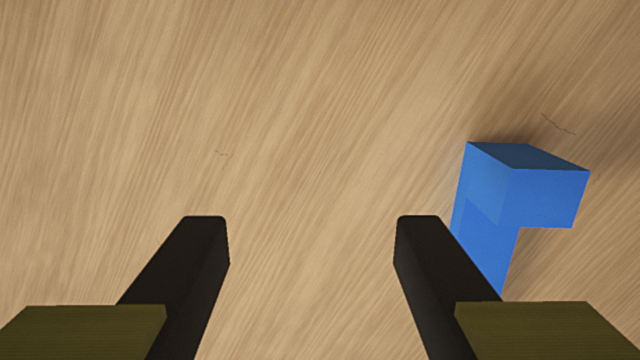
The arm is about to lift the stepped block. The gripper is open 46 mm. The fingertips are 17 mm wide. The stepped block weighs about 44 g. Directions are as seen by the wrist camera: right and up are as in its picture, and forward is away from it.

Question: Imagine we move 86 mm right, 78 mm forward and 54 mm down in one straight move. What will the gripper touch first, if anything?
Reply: Nothing
